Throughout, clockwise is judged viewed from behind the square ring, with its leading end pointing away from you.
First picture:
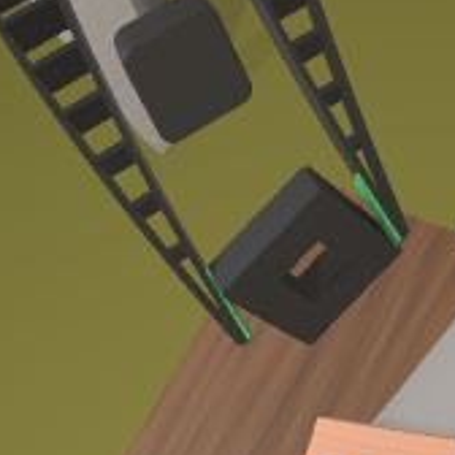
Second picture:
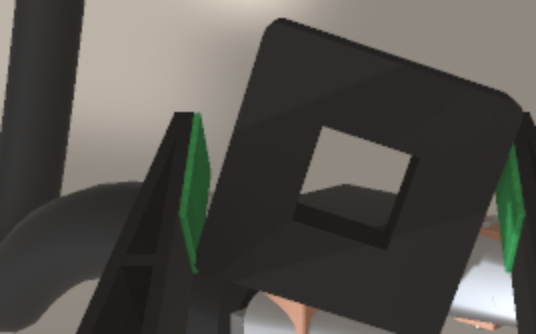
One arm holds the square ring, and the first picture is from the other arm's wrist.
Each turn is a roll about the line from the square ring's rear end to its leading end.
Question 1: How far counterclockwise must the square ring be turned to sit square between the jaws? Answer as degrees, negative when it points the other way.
+18.5
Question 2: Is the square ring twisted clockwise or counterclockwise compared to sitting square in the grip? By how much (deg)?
clockwise, 18.5°
